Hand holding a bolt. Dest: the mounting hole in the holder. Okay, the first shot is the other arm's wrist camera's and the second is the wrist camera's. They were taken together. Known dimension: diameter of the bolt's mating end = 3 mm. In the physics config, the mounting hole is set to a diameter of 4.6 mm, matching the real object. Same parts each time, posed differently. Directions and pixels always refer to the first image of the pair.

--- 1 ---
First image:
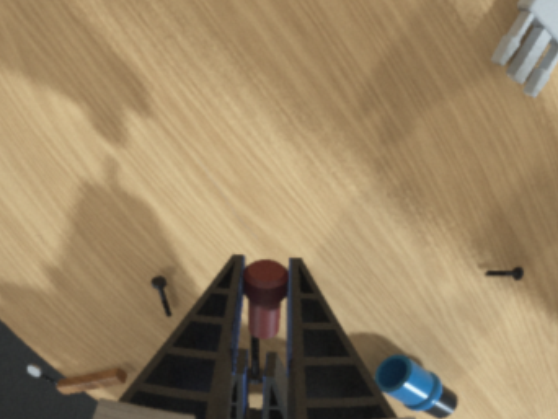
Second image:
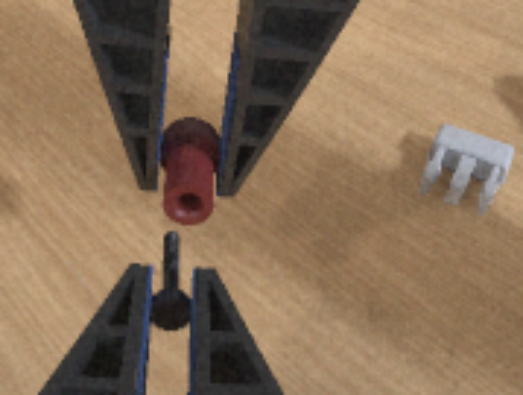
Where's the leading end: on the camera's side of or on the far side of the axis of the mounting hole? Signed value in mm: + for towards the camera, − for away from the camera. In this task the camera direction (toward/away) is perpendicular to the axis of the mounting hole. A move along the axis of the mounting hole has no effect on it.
-2.8
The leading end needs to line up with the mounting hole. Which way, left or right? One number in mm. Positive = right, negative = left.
2.6
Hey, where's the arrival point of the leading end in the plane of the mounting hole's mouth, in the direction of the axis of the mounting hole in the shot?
(255, 321)

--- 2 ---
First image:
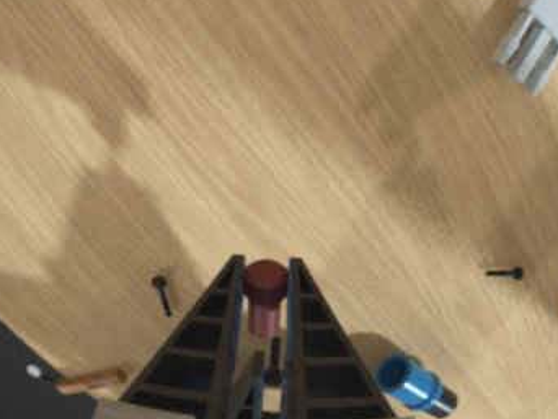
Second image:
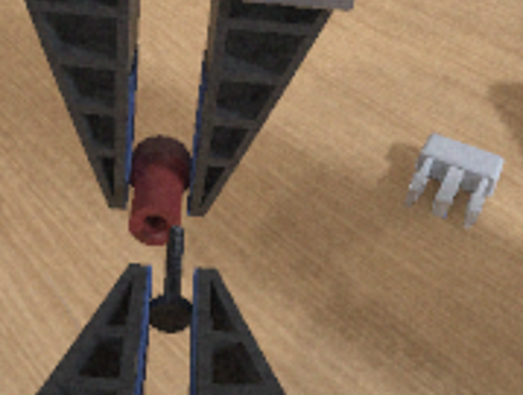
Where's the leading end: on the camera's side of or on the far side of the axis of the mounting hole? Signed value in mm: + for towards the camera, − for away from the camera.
2.0
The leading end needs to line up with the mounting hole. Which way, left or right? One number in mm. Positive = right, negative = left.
-4.2
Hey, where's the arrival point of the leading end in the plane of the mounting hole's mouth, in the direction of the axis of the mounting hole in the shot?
(276, 333)

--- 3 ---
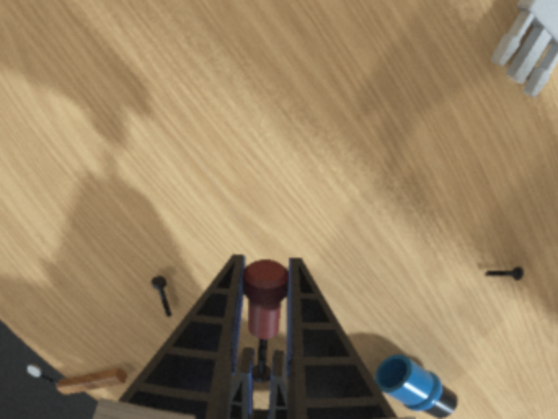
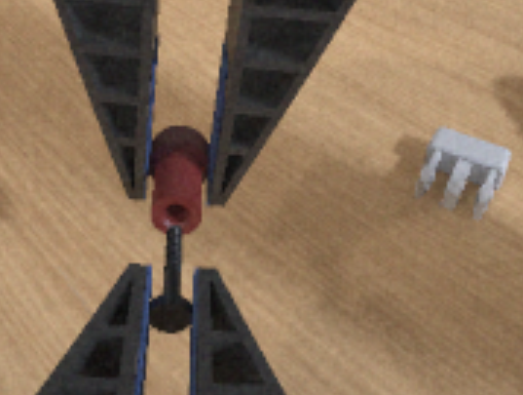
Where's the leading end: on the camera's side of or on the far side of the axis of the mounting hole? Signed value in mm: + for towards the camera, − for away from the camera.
0.0
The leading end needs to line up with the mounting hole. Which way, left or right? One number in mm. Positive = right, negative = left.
0.0
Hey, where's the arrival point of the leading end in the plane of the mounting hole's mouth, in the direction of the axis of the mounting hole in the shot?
(263, 327)

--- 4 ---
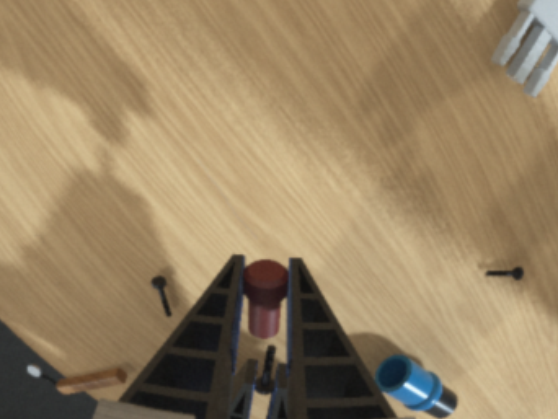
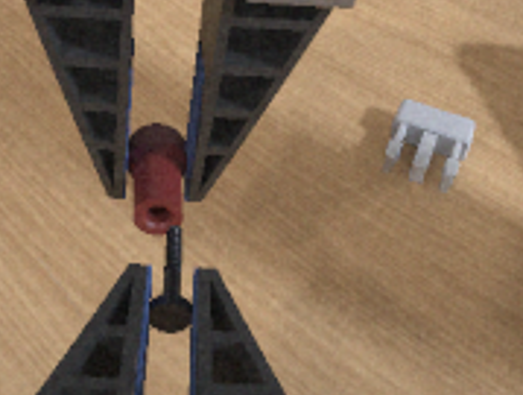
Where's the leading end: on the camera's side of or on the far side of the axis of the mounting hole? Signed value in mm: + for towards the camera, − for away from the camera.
2.7
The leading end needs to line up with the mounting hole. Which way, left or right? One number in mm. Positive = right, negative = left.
-2.9
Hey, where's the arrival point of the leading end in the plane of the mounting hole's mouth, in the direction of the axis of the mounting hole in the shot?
(272, 334)

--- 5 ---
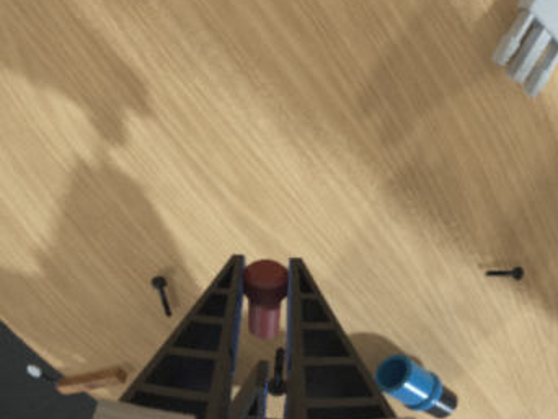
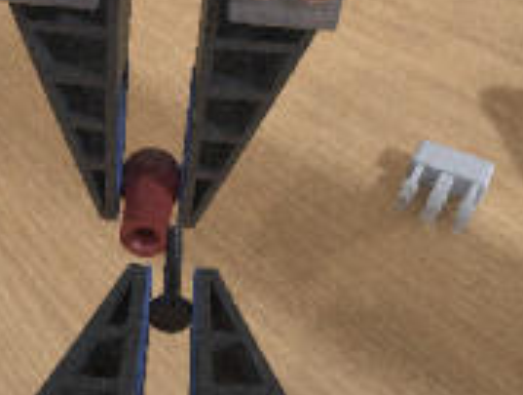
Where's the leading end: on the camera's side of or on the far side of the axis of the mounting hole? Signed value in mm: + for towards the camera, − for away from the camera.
5.9
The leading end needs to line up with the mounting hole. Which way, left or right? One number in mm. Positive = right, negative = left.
-5.7
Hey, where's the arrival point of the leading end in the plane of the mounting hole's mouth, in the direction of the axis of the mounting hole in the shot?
(281, 342)
